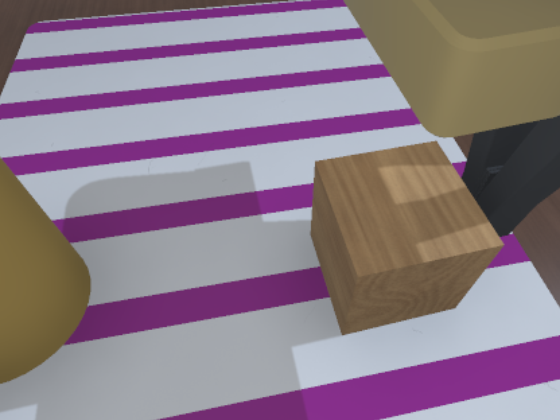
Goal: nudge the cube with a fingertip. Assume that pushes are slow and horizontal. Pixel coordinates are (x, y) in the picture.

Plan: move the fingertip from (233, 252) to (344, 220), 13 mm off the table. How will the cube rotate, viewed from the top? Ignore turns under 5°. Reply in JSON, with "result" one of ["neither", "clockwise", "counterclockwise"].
{"result": "clockwise"}
